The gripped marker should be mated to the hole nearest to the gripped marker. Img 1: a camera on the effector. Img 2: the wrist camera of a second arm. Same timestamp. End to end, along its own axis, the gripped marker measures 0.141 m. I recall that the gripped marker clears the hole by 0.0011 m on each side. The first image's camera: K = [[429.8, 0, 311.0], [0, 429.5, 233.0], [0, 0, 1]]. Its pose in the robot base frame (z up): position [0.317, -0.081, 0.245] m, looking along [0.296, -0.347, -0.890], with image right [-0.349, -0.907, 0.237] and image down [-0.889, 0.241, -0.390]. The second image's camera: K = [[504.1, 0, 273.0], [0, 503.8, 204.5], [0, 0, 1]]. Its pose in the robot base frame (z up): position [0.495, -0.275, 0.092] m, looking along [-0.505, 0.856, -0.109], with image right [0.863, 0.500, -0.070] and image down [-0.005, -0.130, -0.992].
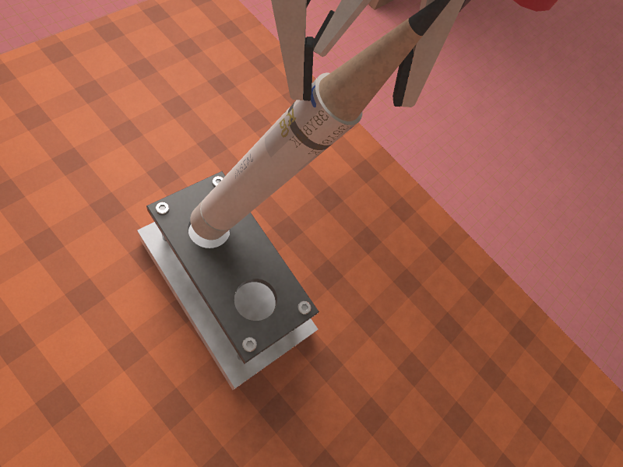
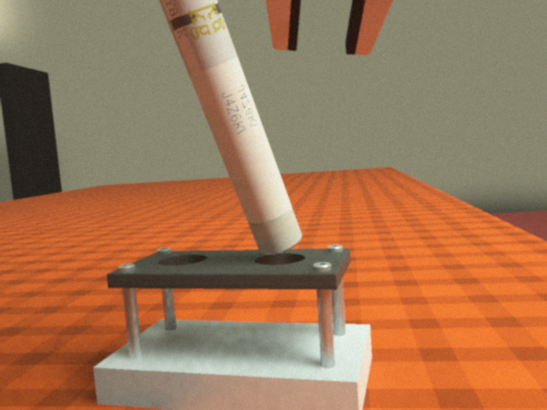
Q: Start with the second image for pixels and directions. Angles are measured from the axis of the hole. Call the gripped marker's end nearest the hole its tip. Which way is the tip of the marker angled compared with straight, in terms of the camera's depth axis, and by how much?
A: Away from the camera, 14°
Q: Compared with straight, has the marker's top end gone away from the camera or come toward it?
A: Toward
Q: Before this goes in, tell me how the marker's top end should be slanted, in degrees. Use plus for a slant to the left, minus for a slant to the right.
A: -15°
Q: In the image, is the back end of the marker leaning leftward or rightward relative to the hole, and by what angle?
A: Leftward, 15°
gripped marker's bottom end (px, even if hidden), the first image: (207, 223)
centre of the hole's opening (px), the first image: (209, 228)
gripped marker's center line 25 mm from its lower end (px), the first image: (230, 201)
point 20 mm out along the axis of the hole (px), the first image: (210, 210)
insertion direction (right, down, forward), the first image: [-0.24, 0.39, 0.89]
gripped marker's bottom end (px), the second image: (280, 243)
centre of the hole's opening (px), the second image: (279, 258)
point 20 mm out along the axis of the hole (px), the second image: (276, 208)
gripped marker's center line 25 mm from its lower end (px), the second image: (259, 186)
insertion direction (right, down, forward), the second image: [0.07, 0.99, 0.11]
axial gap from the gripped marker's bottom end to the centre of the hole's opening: 5.9 mm
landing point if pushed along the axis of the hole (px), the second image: (281, 258)
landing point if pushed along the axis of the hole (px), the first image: (207, 228)
